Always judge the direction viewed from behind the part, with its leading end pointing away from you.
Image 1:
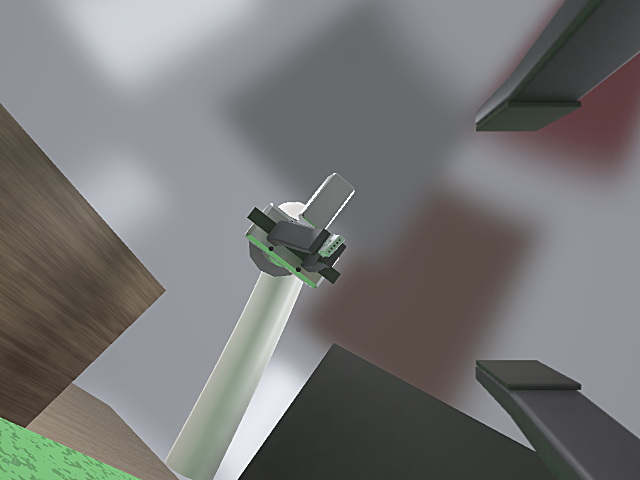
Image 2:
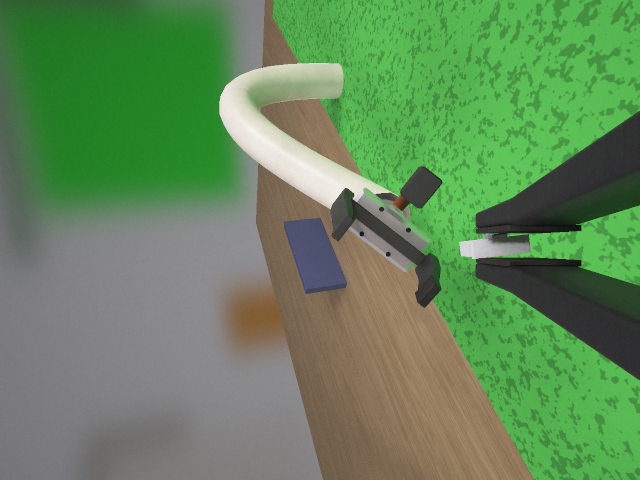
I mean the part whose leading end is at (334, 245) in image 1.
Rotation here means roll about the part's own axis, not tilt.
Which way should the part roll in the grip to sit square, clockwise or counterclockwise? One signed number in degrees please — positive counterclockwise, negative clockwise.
-6.8

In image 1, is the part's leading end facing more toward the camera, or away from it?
Toward
